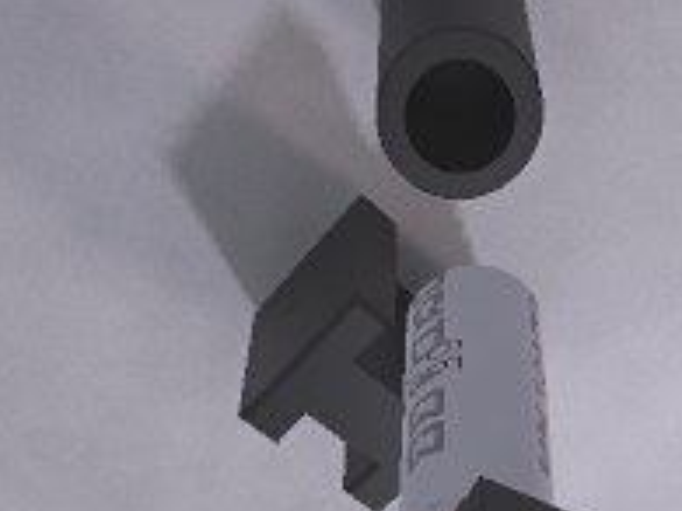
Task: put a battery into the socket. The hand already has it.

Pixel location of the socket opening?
(460, 118)
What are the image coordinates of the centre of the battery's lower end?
(474, 323)
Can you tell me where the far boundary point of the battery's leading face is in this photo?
(478, 379)
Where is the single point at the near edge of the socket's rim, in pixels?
(455, 58)
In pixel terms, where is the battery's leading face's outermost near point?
(469, 262)
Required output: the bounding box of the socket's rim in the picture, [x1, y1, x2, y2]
[404, 59, 515, 173]
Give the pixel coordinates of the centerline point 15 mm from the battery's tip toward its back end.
(475, 411)
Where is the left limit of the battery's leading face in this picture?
(407, 327)
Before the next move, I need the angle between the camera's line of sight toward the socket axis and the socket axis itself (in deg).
22
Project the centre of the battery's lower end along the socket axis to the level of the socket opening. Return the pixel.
(460, 124)
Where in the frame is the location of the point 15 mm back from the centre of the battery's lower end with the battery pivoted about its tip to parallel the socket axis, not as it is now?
(479, 403)
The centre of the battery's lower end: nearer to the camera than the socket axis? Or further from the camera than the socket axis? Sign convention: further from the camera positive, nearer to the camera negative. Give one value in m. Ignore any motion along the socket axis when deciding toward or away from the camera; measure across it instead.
0.0008
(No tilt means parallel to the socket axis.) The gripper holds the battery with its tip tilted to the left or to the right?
The tip is tilted to the right.
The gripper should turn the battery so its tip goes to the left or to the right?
So the tip goes to the left.
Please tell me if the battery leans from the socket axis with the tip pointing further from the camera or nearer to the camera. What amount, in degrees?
3° nearer
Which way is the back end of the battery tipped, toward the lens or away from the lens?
Away from the lens
